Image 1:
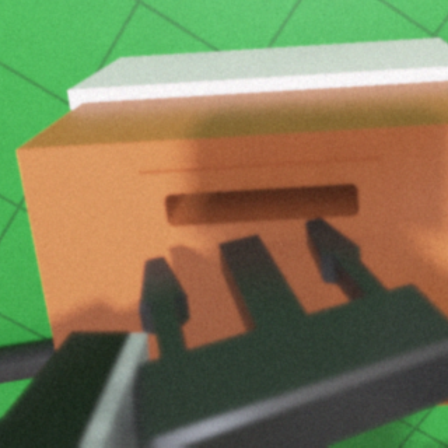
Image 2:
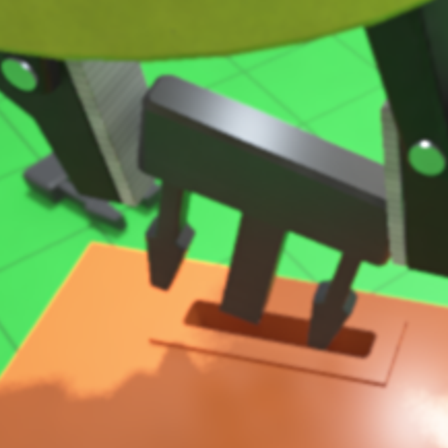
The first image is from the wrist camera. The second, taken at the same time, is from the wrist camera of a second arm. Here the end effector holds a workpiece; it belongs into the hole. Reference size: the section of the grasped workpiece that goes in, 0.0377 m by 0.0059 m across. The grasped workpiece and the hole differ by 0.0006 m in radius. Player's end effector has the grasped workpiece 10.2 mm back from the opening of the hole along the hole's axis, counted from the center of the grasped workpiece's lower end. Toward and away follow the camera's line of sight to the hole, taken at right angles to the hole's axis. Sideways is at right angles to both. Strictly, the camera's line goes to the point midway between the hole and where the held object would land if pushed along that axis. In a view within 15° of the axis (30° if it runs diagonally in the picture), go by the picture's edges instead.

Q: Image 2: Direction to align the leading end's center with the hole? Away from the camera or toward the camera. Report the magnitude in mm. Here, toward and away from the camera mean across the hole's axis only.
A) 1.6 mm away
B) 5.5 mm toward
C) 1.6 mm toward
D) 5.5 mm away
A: A
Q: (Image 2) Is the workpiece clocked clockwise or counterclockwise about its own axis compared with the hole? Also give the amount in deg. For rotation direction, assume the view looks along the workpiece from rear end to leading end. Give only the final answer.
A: counterclockwise, 1°
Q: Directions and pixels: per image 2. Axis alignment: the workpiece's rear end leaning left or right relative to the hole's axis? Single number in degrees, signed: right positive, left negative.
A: 17
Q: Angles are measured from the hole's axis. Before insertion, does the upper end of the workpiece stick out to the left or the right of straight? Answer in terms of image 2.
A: right
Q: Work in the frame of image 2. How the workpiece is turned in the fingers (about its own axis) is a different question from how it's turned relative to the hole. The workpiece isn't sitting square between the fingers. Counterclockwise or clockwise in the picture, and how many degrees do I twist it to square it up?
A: Clockwise, 5°
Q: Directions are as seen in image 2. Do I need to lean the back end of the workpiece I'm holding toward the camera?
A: No.
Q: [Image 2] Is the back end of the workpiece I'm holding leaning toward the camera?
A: Yes.
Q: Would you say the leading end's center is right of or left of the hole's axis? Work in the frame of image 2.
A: left
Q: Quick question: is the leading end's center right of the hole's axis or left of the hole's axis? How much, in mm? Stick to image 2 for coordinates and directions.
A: left, 5.5 mm
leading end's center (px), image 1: [239, 251]
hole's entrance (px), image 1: [261, 205]
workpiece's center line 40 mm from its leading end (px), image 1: [314, 398]
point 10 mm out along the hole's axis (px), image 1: [257, 229]
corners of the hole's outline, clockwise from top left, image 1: [163, 194], [357, 183], [359, 216], [167, 227]
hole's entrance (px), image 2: [279, 328]
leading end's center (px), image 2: [243, 308]
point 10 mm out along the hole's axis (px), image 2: [271, 295]
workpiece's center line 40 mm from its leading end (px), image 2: [283, 158]
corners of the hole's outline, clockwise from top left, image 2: [194, 298], [378, 332], [368, 360], [179, 324]
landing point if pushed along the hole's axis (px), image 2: [253, 341]
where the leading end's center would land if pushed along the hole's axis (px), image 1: [244, 225]
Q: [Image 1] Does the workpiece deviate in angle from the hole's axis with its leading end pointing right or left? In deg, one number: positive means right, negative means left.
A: -19
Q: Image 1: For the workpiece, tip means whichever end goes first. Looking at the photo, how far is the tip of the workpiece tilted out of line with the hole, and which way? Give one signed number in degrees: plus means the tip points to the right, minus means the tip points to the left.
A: -19°
